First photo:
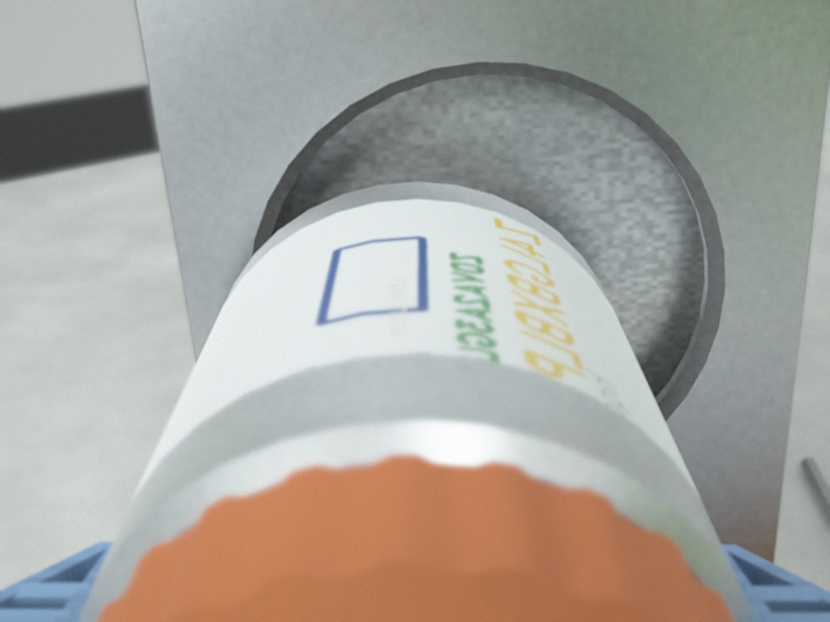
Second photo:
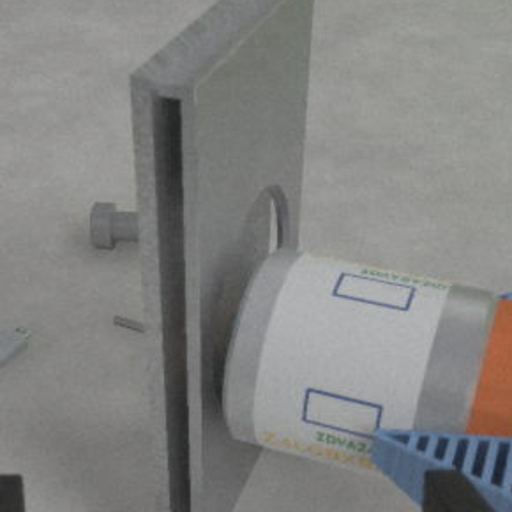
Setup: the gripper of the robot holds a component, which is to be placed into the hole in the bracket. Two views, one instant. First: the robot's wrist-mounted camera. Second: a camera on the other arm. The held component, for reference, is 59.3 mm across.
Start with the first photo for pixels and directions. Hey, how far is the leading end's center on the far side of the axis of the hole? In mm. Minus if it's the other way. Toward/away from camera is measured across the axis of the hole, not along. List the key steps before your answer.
The first photo: leading end at [417, 371], hole at [486, 303]
The second photo: leading end at [255, 343], hole at [254, 298]
Let g be the gap along the axis, d the offset away from the first photo's camera, and s the offset to the right in the first photo
s ≈ -10.9 mm
In the first photo it looks 8.4 mm out along the axis: 0.4 g + 0.91 d + 0.09 s = 8.4
In the second photo it looks 3.2 mm out along the axis: 0.97 g + 0.16 d + 0.21 s = 3.2
Solving: g = 4.3 mm, d = 8.4 mm
Answer: +8.4
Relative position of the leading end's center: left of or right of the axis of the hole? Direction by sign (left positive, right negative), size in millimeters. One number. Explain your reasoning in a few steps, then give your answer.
Leading end at [417, 371], hole at [486, 303]
Gap along the axis ≈ 4.3 mm
Pushed straight in, it lands at [417, 358]
Its miss has a component of 72.6 px left
Scale that way ≈ 6.67 px/mm
Offset = 72.6 / 6.67 = 10.9 mm
Answer: +10.9
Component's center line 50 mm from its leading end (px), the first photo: [416, 603]
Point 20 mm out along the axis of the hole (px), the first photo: [496, 364]
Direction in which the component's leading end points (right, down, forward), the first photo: [0.00, -0.40, 0.91]
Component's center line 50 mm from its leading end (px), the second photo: [418, 381]
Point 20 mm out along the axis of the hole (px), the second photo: [316, 311]
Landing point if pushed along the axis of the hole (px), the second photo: [241, 340]
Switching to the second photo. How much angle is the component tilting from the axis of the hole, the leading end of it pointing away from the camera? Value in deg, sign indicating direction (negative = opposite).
0
